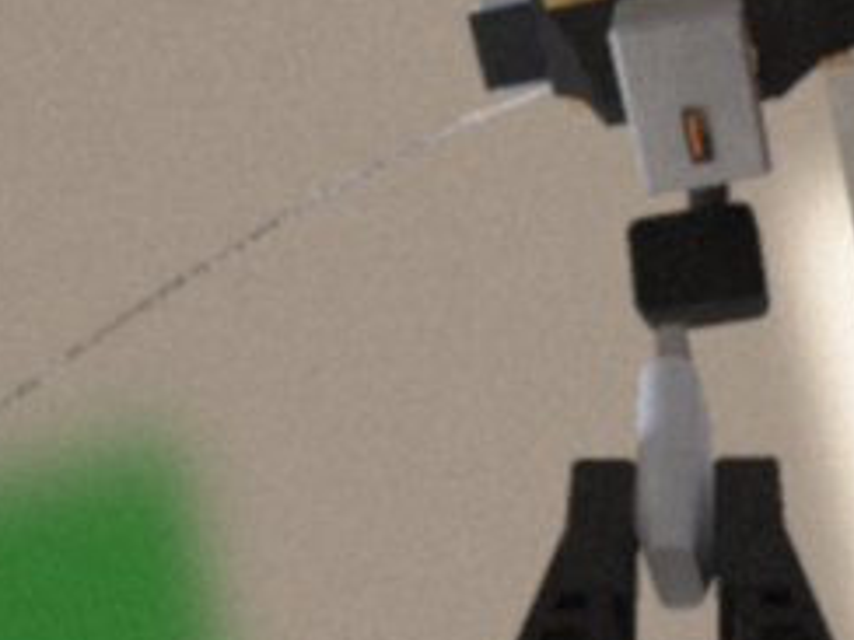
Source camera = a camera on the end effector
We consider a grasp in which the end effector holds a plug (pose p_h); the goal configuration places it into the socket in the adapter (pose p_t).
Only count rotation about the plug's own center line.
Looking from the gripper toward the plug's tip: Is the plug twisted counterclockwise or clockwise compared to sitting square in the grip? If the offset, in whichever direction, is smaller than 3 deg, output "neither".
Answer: Counterclockwise
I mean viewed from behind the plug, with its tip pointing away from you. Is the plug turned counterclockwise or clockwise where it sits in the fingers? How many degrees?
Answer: Counterclockwise, 10.9 deg
